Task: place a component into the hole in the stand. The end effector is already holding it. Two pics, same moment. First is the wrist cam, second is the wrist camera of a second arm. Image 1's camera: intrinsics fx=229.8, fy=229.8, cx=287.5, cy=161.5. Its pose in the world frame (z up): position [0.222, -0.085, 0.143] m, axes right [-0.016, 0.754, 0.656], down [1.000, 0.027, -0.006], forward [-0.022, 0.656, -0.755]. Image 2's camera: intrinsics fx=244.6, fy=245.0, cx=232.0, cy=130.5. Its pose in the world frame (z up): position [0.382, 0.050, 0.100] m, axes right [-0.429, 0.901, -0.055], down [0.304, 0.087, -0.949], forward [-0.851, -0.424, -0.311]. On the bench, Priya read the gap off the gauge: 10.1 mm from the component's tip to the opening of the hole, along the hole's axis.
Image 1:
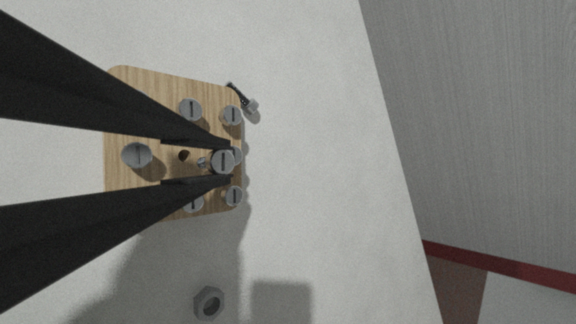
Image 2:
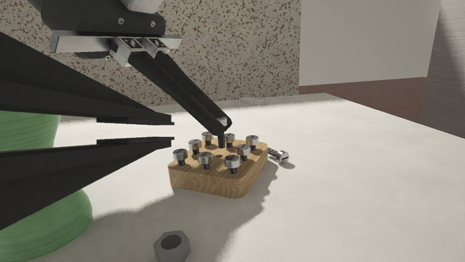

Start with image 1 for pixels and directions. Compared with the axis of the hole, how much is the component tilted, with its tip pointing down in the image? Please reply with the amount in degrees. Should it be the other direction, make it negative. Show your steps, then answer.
Tip at (202, 162)
20 mm back along its center line: (218, 162)
If it were straight, that would be at (219, 162)
The difference has a component of 0.8 px up in the image
At about 2.26 px/mm, that's 0.8 / 2.26 = 0.4 mm
Its tail end leans asin(0.4 / 20) = 1° that way, so its tip points down in the image
Final answer: 1

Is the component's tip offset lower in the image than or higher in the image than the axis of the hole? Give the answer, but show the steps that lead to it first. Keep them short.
Tip at (202, 162), hole at (184, 155)
Gap along the axis ≈ 10.1 mm
Pushed straight in, it lands at (195, 162)
Its miss has a component of 7.5 px down in the image
Scale that way ≈ 1.87 px/mm
Offset = 7.5 / 1.87 = 4.0 mm
Final answer: lower

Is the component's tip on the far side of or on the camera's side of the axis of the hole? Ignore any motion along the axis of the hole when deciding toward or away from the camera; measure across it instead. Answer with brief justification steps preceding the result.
Image 1: tip at (202, 162), hole at (184, 155)
Image 2: tip at (221, 147), hole at (218, 156)
Let g be the gap along the axis, d the offset away from image 1's camera, and s the offset downward in image 1
s ≈ 4.0 mm
In image 1 it looks 7.8 mm out along the axis: 0.29 g + 0.96 d - 0.05 s = 7.8
In image 2 it looks 6.8 mm out along the axis: 0.92 g - 0.18 d - 0.36 s = 6.8
Solving: g = 10.0 mm, d = 5.3 mm
Final answer: far side
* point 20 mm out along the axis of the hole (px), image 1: (198, 154)
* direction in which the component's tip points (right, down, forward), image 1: [-0.64, 0.02, 0.76]
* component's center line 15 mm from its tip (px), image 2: (220, 129)
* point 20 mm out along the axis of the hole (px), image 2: (217, 133)
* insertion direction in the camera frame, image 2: [0.06, 0.95, 0.31]
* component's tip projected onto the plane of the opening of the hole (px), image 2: (222, 158)

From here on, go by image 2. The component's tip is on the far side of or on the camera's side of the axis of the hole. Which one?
camera's side

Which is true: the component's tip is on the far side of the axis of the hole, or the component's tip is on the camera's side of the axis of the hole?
camera's side

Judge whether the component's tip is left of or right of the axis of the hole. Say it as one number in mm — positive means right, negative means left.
3.1

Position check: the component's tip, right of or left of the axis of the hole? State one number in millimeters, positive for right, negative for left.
3.1

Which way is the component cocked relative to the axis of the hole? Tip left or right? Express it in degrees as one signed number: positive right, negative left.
0

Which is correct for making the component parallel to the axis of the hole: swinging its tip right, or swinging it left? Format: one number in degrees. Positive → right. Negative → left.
0
